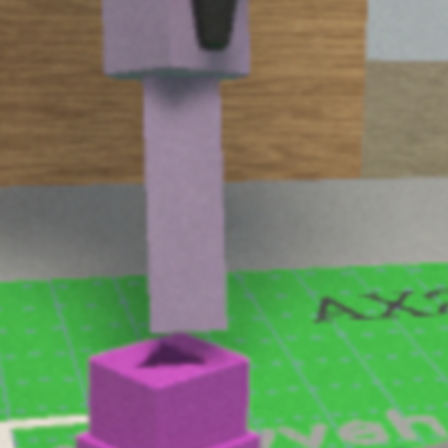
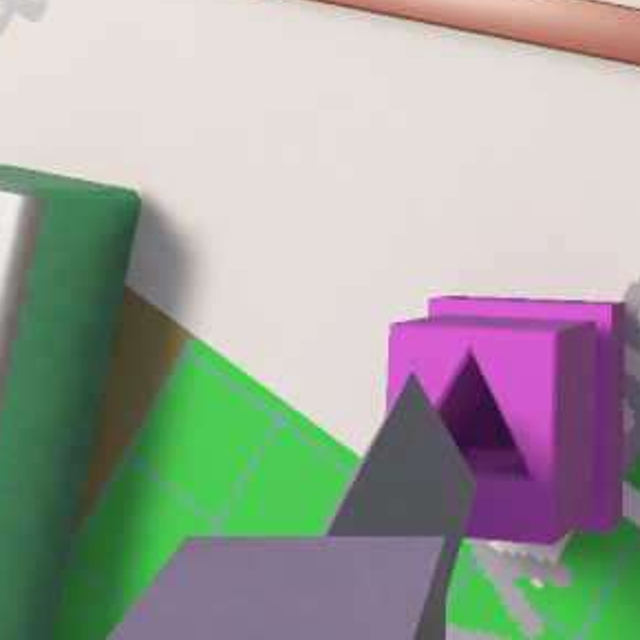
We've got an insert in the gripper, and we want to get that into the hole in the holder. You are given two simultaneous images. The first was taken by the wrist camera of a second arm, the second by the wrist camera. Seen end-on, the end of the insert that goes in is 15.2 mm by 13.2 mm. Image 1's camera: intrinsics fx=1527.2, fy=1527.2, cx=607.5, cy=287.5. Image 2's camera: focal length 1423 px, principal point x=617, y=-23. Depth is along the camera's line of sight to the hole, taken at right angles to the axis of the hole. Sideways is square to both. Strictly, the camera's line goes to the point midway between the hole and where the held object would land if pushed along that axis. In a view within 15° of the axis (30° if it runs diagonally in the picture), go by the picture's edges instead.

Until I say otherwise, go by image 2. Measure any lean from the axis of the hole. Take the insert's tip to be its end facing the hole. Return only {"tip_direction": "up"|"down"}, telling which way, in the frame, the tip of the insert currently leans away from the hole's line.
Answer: {"tip_direction": "up"}
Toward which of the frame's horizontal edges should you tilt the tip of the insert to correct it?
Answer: Toward the bottom edge
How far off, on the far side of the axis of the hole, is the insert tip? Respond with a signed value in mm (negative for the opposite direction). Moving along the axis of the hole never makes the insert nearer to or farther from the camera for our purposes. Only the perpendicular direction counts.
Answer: +4.1
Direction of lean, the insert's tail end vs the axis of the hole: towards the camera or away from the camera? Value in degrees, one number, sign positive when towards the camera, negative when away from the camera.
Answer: +10
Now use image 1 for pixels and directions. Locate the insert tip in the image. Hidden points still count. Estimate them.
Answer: x=185, y=330
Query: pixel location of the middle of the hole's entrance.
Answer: x=169, y=357
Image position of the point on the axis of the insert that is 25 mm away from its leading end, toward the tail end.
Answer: x=181, y=209
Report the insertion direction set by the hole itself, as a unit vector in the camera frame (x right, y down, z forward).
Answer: [-0.09, 0.95, 0.31]
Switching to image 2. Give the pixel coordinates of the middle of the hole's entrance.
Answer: x=467, y=432
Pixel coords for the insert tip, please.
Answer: x=412, y=445
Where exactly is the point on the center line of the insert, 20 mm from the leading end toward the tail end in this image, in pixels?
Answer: x=384, y=509
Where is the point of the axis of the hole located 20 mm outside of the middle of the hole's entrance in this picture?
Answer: x=402, y=459
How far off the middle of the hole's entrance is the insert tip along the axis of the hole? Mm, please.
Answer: 7.0 mm
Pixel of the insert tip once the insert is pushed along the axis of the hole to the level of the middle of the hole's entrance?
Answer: x=435, y=436
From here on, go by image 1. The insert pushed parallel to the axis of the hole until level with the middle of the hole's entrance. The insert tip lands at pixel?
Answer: x=185, y=361
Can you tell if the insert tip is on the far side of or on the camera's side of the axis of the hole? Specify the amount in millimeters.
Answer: 2.8 mm to the camera's side
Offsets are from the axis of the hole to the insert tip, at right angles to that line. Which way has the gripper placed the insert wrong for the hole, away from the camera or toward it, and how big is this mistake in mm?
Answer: Toward the camera, 2.8 mm.
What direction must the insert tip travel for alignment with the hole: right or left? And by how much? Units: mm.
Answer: 3.2 mm left
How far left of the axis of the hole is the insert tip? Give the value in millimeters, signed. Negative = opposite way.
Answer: -3.2
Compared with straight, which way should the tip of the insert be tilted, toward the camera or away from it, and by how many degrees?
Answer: Away from the camera, 17°
